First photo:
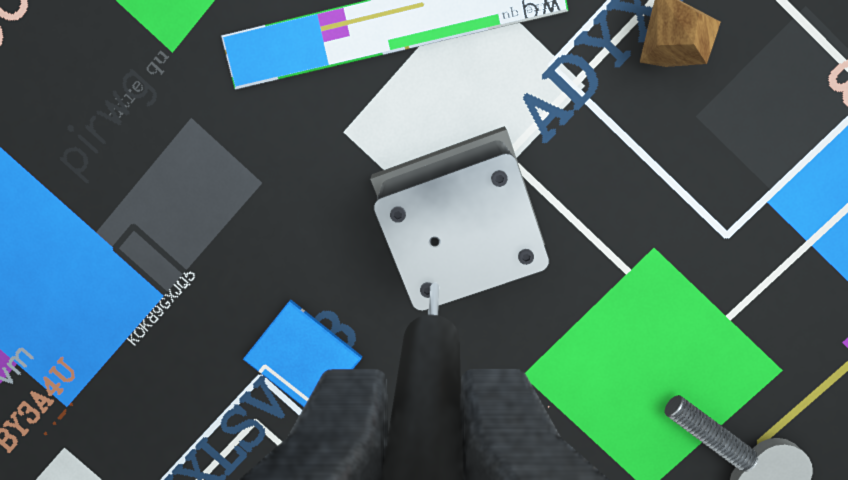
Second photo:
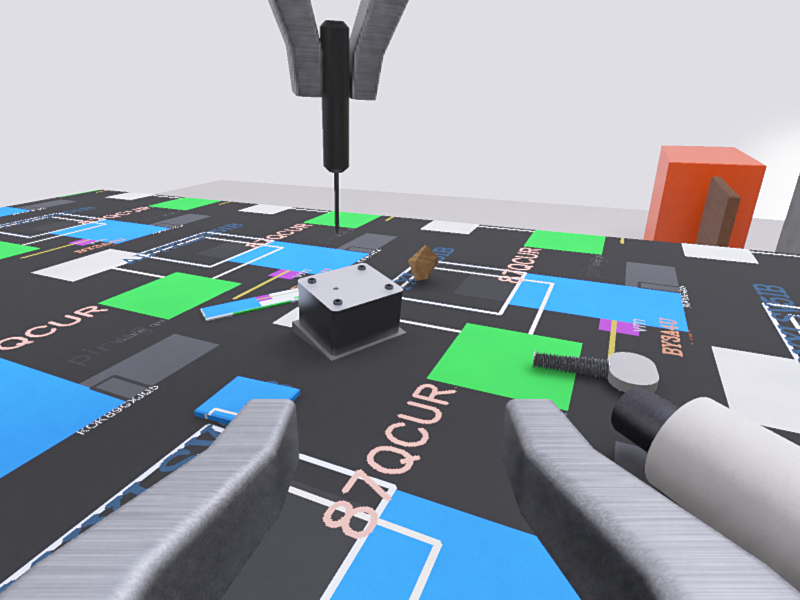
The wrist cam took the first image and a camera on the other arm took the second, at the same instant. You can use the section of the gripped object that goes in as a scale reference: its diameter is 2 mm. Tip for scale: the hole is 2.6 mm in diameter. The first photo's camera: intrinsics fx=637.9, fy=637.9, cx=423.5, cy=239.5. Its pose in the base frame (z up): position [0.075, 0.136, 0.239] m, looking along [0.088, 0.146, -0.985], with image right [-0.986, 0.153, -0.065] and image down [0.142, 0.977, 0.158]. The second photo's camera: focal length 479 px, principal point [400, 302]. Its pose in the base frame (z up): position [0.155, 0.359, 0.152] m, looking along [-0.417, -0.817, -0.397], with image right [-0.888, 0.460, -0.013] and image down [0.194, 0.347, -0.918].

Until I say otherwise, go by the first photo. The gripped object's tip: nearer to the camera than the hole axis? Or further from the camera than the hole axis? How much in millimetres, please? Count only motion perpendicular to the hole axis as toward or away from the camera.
Further, 1.0 mm

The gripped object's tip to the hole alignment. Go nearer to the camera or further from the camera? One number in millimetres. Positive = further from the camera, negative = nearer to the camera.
-1.0
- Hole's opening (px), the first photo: [434, 242]
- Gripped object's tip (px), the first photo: [435, 282]
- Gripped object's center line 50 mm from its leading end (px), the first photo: [427, 401]
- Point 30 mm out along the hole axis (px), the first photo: [435, 282]
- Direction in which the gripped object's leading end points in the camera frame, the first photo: [0.04, -0.30, 0.95]
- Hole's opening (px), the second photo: [335, 288]
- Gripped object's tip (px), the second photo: [337, 234]
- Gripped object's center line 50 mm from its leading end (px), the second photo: [335, 111]
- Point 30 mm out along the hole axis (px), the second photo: [336, 227]
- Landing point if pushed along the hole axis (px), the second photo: [336, 289]
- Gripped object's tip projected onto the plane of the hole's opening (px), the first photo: [434, 245]

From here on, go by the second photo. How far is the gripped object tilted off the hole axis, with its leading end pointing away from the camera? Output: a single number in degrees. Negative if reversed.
0

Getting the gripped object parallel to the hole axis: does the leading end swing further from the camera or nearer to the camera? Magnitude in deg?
0 degrees
